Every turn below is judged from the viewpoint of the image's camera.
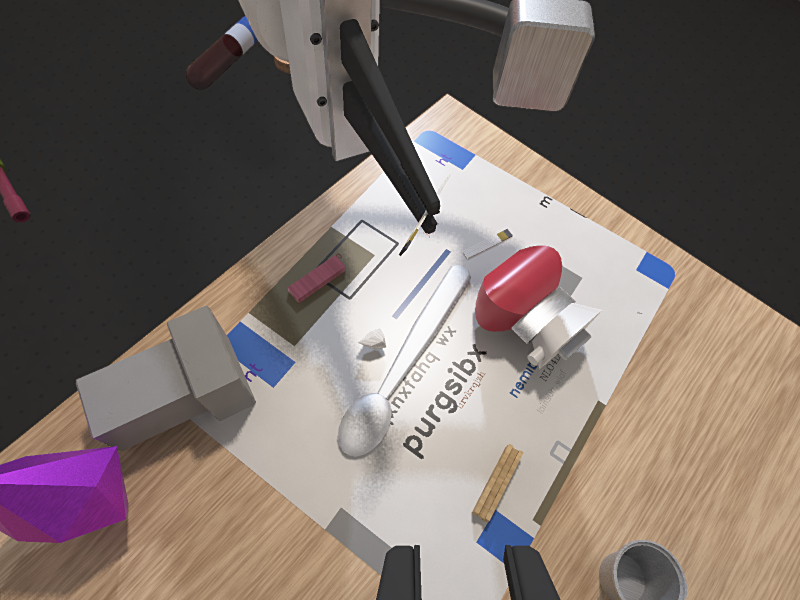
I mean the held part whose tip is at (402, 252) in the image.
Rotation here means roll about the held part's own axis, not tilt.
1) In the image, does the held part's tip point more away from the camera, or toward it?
toward
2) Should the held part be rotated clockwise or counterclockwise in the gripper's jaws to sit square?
counterclockwise
